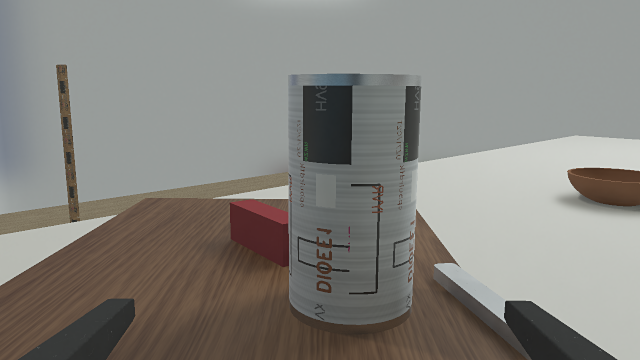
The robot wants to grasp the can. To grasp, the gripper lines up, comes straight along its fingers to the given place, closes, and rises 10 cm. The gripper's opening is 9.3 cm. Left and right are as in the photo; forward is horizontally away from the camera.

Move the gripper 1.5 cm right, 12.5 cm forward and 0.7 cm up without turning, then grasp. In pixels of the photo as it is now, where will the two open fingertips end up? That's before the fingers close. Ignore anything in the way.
(256, 184) and (442, 185)

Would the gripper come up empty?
No

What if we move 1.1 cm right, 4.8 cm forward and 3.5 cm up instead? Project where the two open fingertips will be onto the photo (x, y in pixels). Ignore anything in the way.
(213, 147) and (491, 148)

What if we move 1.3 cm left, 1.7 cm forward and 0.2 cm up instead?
(112, 275) and (437, 276)

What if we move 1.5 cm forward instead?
(155, 283) and (484, 285)

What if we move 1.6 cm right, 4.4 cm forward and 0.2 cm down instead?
(231, 257) and (503, 259)

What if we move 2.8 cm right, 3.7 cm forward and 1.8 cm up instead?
(263, 202) and (553, 204)
